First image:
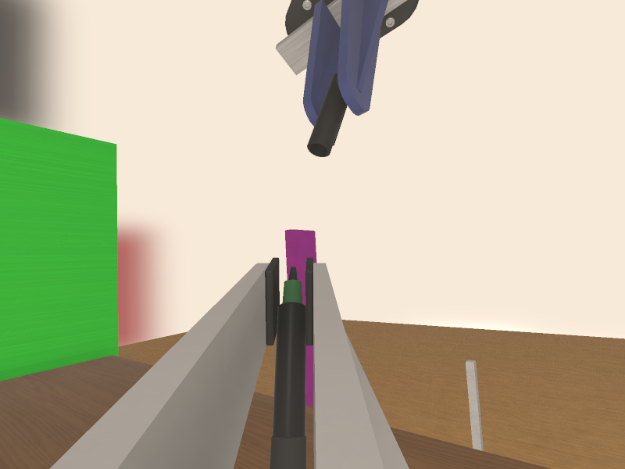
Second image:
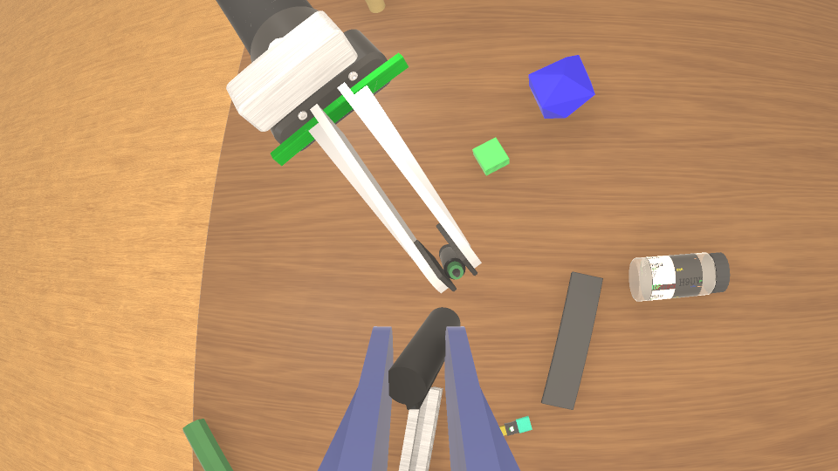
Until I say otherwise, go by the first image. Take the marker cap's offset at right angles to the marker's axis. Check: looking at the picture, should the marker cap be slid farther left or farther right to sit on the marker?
Farther left

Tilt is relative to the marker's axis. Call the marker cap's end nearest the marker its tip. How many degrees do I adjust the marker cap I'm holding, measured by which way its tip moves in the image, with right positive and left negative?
17°

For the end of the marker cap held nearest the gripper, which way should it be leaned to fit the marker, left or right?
left

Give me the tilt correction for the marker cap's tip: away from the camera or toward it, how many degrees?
Toward the camera, 5°

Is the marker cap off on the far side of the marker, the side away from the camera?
No

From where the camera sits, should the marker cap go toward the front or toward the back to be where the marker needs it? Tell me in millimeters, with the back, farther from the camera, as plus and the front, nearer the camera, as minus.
+1.3 mm

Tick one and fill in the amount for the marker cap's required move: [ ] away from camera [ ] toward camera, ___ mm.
Away from camera, 1.3 mm
